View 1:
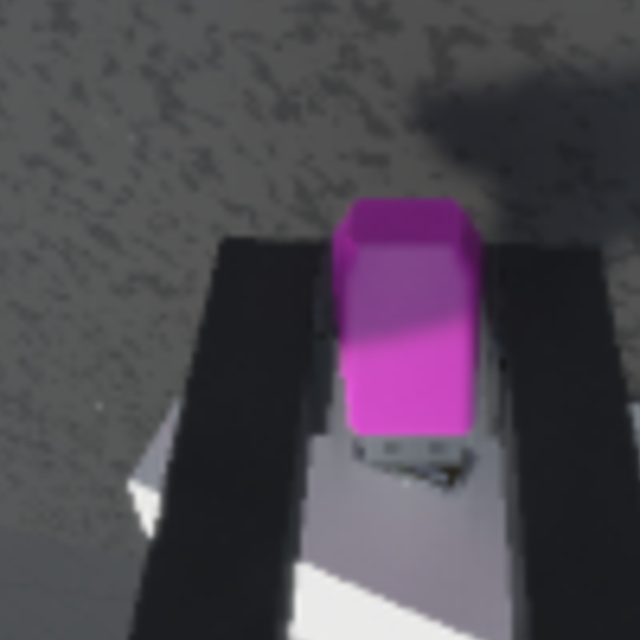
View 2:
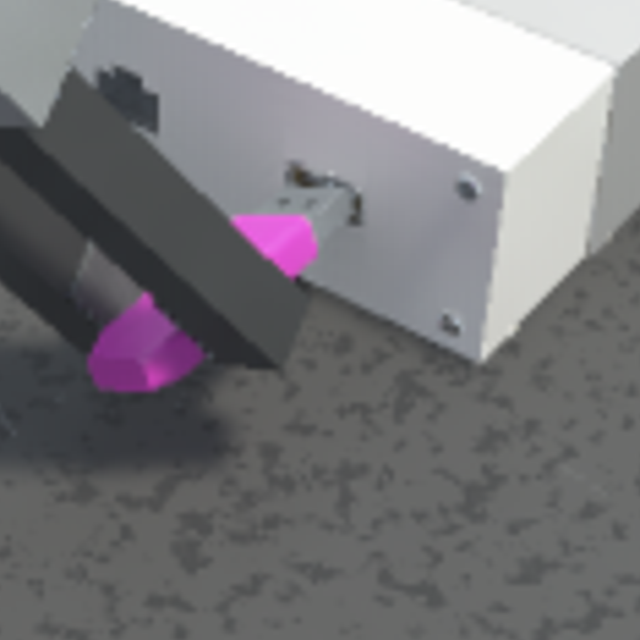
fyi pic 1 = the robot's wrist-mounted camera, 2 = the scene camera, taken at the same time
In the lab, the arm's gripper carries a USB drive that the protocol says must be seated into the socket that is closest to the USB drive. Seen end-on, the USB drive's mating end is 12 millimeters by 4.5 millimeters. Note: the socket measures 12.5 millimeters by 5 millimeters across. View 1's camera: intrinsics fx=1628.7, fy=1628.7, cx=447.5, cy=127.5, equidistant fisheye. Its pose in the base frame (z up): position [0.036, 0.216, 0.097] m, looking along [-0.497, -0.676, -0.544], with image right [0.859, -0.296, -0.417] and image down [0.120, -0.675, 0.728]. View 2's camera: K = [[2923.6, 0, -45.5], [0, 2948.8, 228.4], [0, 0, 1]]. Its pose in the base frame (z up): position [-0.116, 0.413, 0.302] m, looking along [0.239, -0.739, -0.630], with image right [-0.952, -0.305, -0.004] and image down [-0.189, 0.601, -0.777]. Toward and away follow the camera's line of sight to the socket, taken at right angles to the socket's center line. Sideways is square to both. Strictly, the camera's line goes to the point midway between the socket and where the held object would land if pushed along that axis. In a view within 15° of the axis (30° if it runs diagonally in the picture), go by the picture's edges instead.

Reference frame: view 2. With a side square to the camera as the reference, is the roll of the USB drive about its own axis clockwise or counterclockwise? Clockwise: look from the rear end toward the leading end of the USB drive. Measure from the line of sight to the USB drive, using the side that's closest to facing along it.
Clockwise
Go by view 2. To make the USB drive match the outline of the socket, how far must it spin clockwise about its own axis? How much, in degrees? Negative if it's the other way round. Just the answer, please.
+24
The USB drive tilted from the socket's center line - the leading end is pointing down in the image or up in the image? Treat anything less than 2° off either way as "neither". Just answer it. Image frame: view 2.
neither
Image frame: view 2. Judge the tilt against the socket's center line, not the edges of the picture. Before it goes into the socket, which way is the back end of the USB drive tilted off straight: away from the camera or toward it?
The back end is tilted 2° toward the camera.
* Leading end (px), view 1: [414, 448]
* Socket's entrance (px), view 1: [413, 455]
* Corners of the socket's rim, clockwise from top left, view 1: [376, 418], [468, 458], [451, 491], [358, 451]
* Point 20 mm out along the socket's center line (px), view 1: [415, 381]
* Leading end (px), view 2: [320, 198]
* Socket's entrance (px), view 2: [325, 193]
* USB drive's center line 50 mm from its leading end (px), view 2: [134, 361]
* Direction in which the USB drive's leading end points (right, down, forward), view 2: [0.62, -0.47, 0.63]
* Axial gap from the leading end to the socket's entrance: 1.5 mm
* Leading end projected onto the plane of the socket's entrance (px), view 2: [325, 193]
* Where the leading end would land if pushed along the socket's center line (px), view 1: [413, 454]
